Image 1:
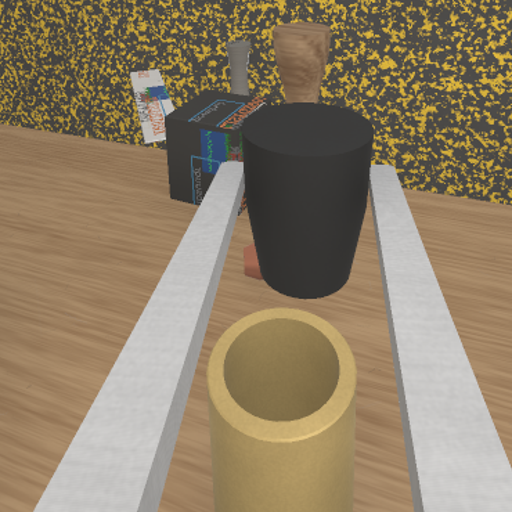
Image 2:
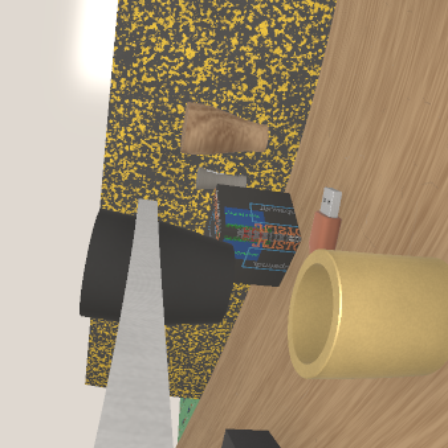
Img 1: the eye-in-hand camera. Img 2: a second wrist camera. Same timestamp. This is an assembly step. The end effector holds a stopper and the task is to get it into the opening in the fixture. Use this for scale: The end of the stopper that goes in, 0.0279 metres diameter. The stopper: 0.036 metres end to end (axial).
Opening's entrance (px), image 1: [281, 364]
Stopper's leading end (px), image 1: [304, 265]
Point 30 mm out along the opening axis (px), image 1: [279, 259]
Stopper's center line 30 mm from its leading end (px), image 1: [306, 150]
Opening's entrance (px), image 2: [310, 313]
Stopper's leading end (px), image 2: [224, 283]
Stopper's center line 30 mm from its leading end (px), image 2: [113, 266]
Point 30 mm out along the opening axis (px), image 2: [207, 305]
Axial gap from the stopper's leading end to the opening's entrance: 26.3 mm
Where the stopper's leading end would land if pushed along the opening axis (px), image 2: [314, 291]
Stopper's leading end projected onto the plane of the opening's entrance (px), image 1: [305, 355]
